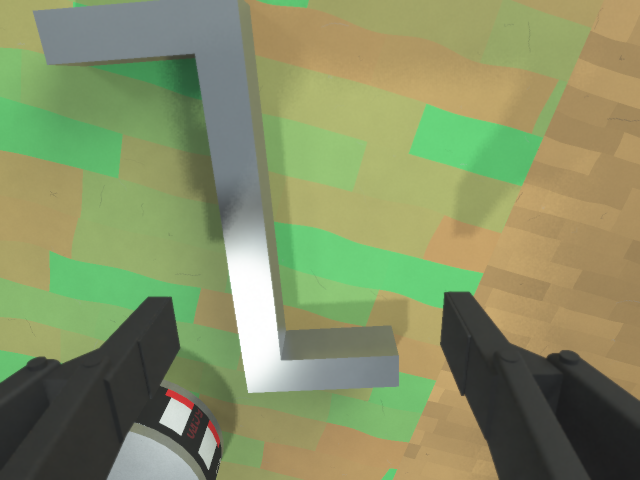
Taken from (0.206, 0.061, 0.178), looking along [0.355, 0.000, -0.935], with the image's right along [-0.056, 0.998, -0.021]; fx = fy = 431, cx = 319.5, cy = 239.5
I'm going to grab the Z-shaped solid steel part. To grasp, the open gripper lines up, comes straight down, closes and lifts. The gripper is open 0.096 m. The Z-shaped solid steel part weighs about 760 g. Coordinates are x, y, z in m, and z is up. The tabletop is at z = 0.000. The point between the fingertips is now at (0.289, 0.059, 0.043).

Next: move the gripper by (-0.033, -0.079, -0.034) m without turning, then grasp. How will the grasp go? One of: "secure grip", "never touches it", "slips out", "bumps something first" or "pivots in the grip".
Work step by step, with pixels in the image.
Open fingertips: (6, 197) and (238, 191)
Their height above the table: 0.009 m
Way in: a finger hits the Z-shaped solid steel part at (228, 173).
Answer: bumps something first

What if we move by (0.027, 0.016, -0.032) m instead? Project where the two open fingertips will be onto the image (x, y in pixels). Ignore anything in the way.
(237, 338) and (450, 335)

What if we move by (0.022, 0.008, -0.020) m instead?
(213, 342) and (440, 339)

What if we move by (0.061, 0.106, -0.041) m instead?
(421, 395) and (615, 393)

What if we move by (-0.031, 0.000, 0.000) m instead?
(170, 242) and (456, 236)

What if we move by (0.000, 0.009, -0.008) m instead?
(205, 313) and (460, 309)

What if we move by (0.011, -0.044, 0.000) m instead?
(60, 340) and (317, 337)
